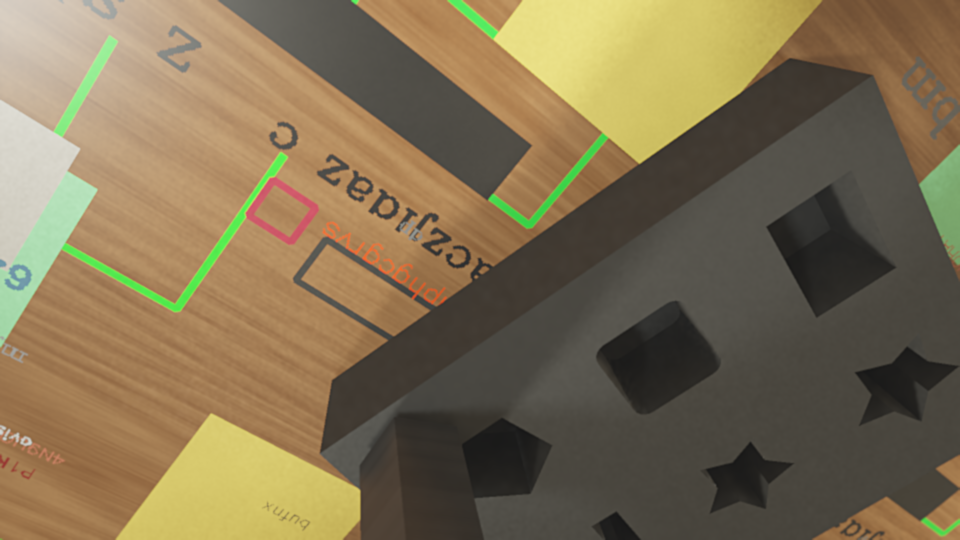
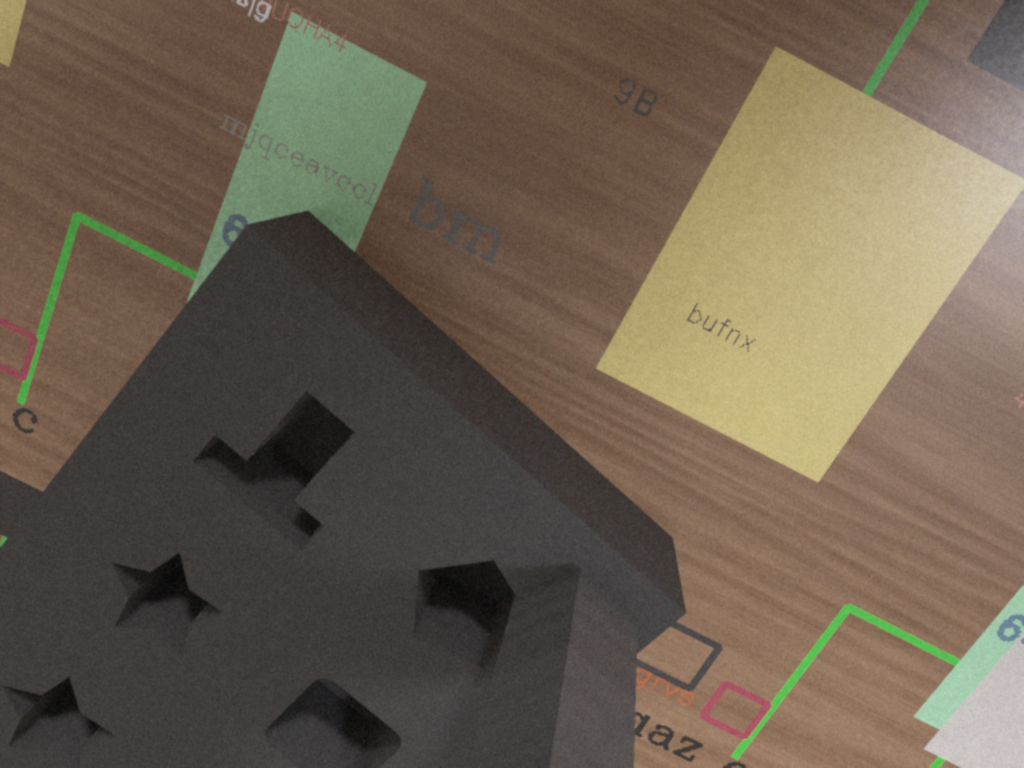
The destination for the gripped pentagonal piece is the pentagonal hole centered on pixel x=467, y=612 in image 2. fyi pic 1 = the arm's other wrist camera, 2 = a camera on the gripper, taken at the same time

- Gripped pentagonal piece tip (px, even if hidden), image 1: [414, 455]
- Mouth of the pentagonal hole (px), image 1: [500, 462]
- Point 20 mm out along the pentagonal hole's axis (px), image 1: [515, 533]
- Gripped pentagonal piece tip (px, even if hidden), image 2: [573, 621]
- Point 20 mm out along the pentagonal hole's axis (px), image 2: [446, 684]
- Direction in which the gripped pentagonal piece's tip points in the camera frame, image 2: [0.16, -0.33, 0.93]
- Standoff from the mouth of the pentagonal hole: 0.8 mm
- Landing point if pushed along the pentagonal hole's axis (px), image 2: [574, 619]
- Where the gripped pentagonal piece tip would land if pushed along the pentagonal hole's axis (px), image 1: [414, 453]

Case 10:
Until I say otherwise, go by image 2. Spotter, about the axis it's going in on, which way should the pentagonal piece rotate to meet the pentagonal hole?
Clockwise

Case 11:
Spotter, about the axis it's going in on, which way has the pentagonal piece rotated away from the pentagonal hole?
Counterclockwise

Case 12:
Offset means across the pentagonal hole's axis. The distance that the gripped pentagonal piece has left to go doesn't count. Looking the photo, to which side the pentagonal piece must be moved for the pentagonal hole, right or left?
Left

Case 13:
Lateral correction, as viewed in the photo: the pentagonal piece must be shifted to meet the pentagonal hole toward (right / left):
Left

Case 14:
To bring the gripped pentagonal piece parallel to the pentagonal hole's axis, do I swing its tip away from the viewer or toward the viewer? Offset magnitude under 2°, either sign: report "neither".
Away

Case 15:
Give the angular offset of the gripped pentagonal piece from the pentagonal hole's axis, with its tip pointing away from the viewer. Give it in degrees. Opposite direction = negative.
-2.8

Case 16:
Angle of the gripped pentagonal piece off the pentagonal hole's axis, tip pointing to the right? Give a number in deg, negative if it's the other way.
2.8

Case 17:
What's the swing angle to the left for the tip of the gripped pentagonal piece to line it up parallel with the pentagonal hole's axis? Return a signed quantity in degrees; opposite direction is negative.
2.8

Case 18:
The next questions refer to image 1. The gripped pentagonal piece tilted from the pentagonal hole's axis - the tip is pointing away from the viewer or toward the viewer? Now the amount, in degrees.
1.3° away

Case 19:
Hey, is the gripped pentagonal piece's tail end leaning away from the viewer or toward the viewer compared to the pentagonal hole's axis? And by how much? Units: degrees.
1.3° toward
